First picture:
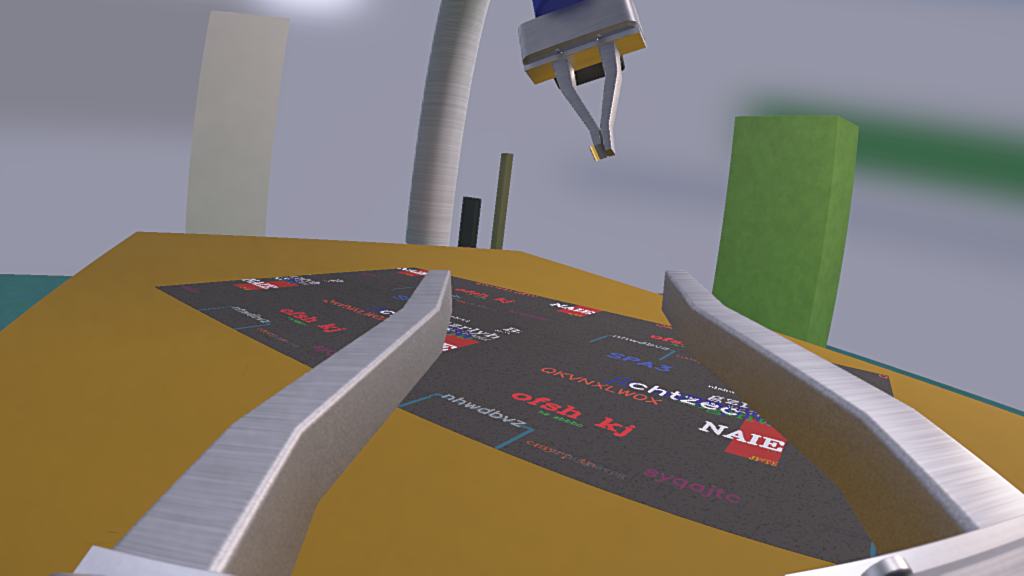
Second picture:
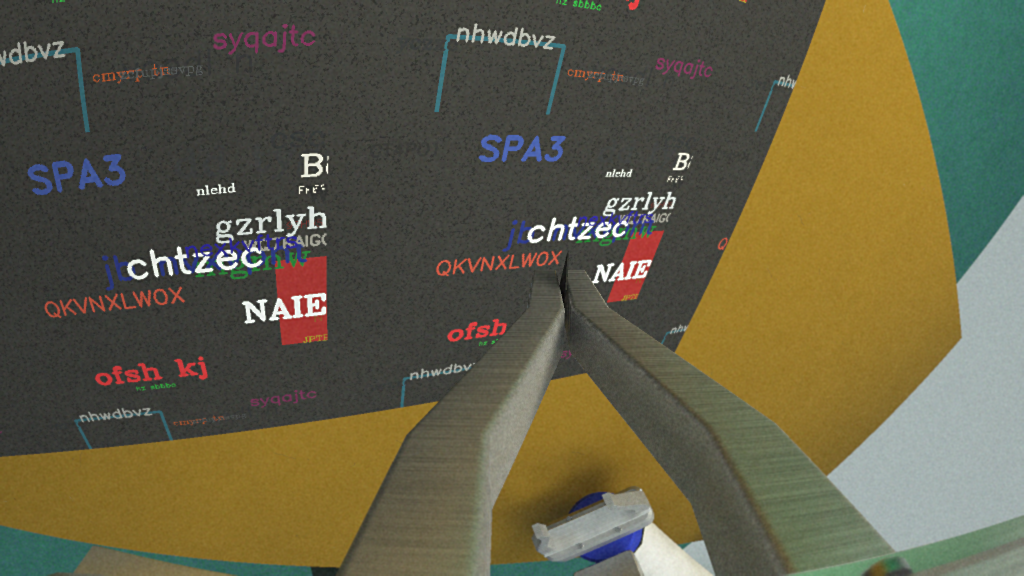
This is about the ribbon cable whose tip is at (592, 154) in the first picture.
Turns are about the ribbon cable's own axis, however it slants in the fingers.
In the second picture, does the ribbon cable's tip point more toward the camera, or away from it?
Away
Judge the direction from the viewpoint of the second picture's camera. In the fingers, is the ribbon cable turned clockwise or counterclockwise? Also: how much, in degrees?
Clockwise, 6°
